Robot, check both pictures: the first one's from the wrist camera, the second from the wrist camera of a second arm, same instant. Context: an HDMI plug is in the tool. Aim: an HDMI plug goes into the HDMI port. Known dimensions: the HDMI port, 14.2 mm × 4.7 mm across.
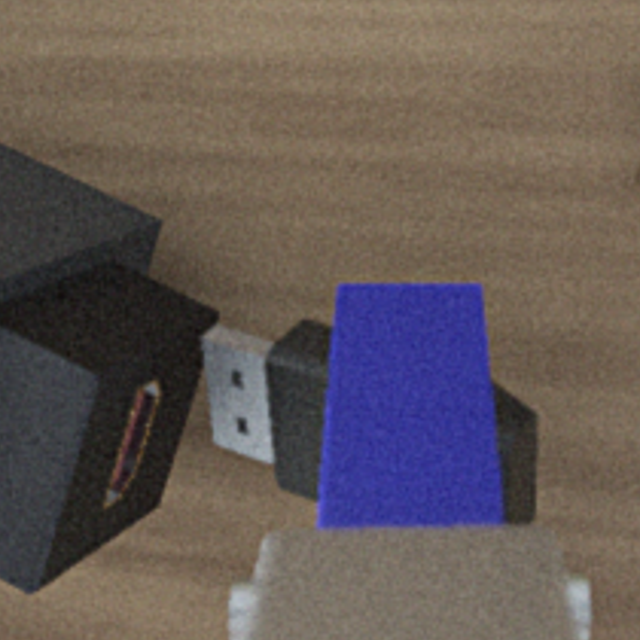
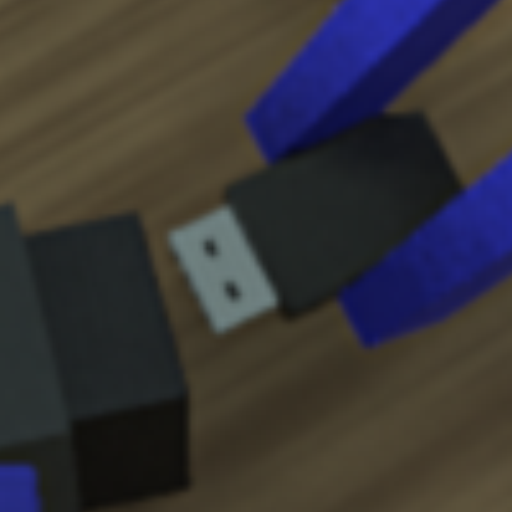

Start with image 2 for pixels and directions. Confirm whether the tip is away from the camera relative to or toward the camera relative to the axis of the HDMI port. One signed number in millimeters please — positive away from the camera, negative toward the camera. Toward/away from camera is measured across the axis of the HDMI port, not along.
7.7

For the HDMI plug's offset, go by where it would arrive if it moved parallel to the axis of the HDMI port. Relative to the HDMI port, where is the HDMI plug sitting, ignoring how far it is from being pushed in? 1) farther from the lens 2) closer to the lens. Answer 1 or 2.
1

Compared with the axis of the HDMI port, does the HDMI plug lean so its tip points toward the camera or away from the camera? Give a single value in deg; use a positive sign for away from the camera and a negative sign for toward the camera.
1

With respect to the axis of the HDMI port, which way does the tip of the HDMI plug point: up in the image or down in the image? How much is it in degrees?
14° down

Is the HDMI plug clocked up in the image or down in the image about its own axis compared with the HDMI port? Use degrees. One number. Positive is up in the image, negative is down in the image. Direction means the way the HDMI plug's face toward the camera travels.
-19

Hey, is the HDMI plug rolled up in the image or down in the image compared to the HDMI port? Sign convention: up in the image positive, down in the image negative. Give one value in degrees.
-19

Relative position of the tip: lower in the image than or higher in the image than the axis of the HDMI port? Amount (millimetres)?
6.3 mm higher

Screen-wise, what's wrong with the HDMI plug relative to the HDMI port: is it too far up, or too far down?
It's too far up on the screen.
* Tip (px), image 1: (219, 379)
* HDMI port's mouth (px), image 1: (134, 441)
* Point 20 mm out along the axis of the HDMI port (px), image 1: (294, 523)
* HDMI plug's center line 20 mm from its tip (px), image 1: (379, 434)
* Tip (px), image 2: (190, 287)
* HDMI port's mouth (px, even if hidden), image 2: (164, 345)
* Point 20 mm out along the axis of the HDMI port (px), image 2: (320, 311)
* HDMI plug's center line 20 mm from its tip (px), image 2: (331, 219)
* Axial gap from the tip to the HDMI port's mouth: 5.7 mm
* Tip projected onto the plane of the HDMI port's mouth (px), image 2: (147, 297)
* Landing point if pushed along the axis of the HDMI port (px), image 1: (173, 357)
